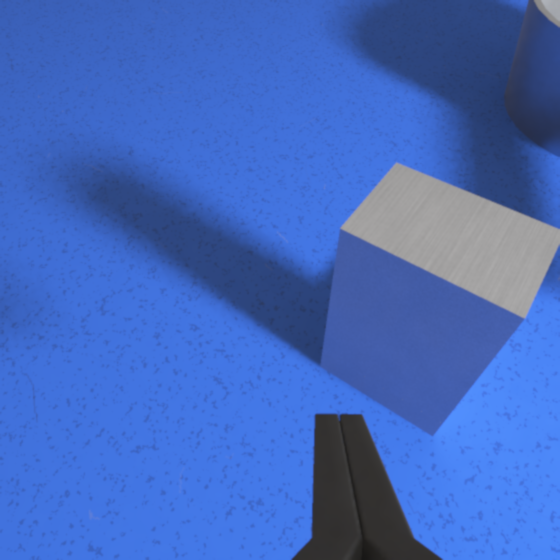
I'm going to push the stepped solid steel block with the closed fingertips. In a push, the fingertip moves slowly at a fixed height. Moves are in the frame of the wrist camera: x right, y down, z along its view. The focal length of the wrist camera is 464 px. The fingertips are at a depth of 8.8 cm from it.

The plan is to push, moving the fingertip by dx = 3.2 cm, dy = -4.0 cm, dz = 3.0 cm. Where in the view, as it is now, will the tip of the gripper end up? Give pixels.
[449, 240]

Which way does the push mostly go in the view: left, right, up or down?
up

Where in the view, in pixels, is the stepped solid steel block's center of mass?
[421, 308]

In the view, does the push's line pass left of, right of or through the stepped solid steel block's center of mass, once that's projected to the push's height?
Through it

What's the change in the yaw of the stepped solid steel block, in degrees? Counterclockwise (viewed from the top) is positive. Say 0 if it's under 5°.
0

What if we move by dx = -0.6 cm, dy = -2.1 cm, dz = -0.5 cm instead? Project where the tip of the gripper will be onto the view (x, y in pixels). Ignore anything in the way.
[308, 331]

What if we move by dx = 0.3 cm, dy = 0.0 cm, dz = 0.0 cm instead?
[355, 441]
